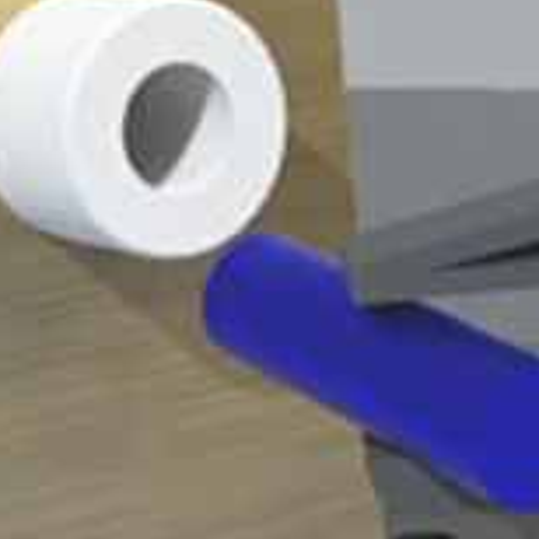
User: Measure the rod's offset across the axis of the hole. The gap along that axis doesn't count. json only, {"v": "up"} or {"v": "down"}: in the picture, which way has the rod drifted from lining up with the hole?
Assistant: {"v": "down"}
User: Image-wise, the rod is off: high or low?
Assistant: Low
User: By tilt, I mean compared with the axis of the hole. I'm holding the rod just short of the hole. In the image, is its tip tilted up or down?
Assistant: Up
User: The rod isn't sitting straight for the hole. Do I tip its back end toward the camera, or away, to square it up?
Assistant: Toward
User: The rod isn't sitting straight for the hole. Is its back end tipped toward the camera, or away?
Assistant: Away
